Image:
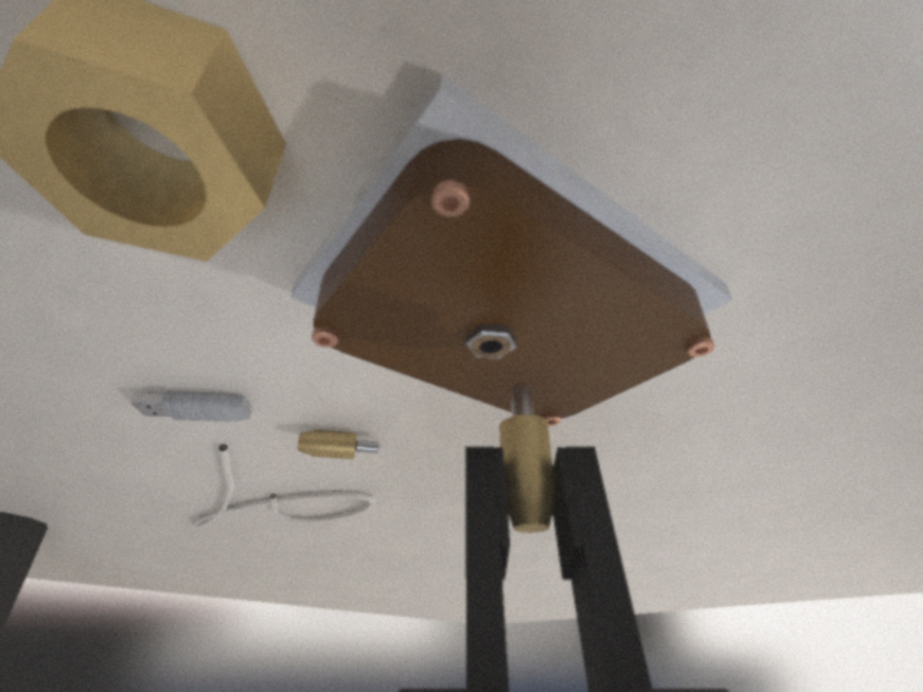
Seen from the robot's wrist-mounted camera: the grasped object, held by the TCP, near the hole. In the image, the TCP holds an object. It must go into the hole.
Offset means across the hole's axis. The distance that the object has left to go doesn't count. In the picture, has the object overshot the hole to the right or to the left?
It has overshot to the right.
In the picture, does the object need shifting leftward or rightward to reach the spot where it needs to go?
It needs shifting leftward.
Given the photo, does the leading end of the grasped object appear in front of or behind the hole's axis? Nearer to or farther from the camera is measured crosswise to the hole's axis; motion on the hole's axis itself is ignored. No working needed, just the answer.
Behind
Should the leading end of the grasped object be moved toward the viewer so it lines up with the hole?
Yes
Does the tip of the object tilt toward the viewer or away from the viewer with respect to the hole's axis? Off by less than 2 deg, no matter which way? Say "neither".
neither
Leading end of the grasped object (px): (520, 386)
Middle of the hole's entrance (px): (491, 346)
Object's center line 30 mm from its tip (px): (529, 503)
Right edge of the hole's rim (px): (503, 346)
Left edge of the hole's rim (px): (479, 347)
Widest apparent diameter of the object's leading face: 15 px
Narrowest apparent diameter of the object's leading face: 7 px
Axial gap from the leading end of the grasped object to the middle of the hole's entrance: 8 mm
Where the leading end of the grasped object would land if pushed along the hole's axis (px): (518, 360)
